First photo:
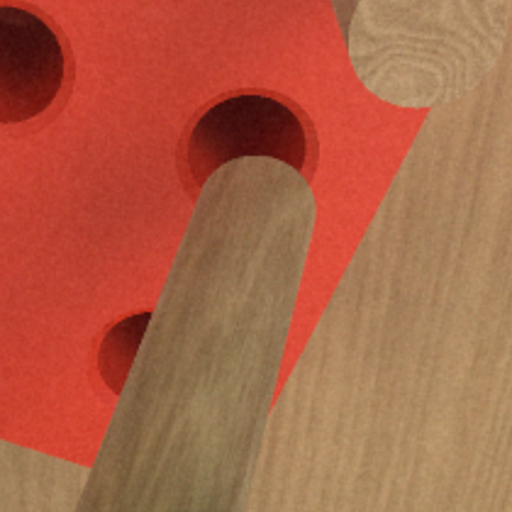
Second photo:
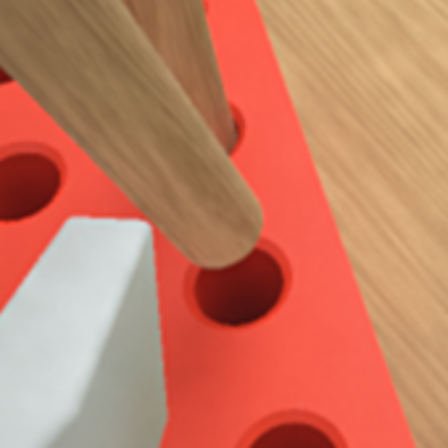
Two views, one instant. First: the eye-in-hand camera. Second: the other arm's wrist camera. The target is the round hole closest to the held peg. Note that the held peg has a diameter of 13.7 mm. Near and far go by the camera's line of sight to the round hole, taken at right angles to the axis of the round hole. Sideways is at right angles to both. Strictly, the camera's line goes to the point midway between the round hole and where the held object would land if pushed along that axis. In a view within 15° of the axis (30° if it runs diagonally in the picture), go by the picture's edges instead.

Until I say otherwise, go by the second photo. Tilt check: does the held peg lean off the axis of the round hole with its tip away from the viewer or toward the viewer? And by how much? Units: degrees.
Away, 4 degrees
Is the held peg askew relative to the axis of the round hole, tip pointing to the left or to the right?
Right
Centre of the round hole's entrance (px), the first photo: [247, 156]
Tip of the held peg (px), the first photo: [256, 211]
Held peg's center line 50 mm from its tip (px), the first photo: [182, 444]
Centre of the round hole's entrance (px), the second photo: [237, 280]
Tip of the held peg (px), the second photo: [219, 225]
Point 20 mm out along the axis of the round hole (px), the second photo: [217, 216]
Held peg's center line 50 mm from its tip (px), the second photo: [65, 36]
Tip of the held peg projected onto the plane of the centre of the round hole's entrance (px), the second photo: [236, 278]
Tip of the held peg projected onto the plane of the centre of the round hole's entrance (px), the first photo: [247, 153]
